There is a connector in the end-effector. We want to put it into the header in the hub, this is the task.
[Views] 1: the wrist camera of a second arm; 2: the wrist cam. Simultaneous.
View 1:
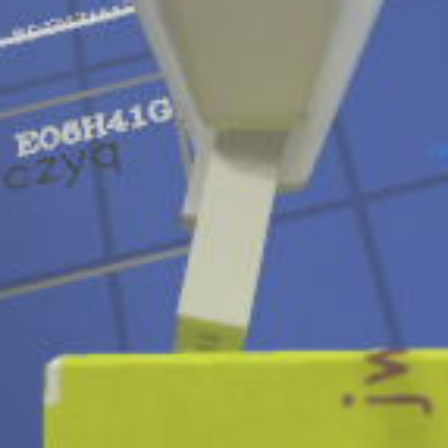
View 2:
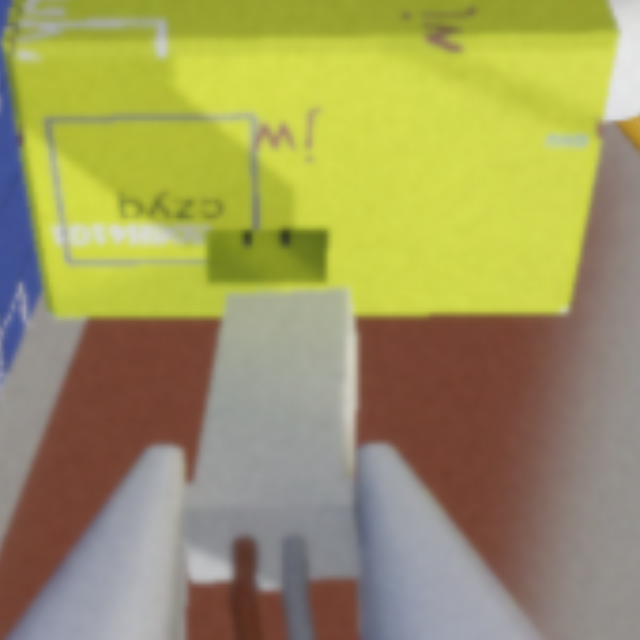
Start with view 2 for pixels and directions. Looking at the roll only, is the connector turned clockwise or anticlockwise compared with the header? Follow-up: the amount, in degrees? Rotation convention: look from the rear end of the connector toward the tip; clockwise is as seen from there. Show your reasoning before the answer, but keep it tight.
Across its tip, its midline runs from (232, 321) to (353, 315)
Matched to the header, that would run from (231, 315) to (353, 321)
So it's rolled about 7° anticlockwise
Final answer: 7 degrees anticlockwise
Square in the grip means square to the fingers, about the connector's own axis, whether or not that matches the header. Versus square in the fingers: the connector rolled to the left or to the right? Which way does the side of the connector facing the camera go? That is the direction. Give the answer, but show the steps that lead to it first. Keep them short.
Across its tip, its midline runs from (232, 321) to (353, 315)
Square in the fingers, that would run from (231, 316) to (353, 321)
So it's rolled about 7° to the left
Final answer: left
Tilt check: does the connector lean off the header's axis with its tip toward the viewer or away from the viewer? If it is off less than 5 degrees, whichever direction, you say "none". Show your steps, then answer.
Tip at (292, 318)
20 mm back along its center line: (271, 523)
If it were straight, that would be at (301, 564)
The difference has a component of 34.9 px toward the viewer
At about 9.25 px/mm, that's 34.9 / 9.25 = 3.8 mm
Its rear end leans asin(3.8 / 20) = 11° that way, so its tip points away from the viewer
Final answer: away
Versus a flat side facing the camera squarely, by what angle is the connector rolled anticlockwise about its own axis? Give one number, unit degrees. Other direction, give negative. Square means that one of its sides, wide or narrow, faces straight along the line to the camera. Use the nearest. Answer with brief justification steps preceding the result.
Across its tip, its midline runs from (232, 321) to (353, 315)
Square to the camera, that would run from (232, 312) to (353, 325)
So it's rolled about 12° anticlockwise
Final answer: 12
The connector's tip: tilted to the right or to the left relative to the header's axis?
right
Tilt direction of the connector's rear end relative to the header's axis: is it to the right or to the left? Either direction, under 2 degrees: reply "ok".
left
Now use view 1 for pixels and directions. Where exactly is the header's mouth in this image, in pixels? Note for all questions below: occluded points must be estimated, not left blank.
(206, 429)
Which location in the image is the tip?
(208, 343)
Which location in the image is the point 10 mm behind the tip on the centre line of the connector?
(231, 232)
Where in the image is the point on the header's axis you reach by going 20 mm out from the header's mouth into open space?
(205, 196)
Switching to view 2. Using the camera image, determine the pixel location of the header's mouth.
(266, 256)
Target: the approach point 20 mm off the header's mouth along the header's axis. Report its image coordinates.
(270, 475)
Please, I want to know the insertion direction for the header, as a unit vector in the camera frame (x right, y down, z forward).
[0.01, -0.62, 0.79]
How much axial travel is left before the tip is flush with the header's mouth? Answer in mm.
6.7 mm
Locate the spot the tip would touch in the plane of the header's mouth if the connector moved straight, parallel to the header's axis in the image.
(290, 253)
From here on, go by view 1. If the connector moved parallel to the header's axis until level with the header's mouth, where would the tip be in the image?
(208, 425)
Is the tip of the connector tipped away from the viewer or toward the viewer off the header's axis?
toward
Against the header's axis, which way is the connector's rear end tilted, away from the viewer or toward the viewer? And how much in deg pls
4 degrees away
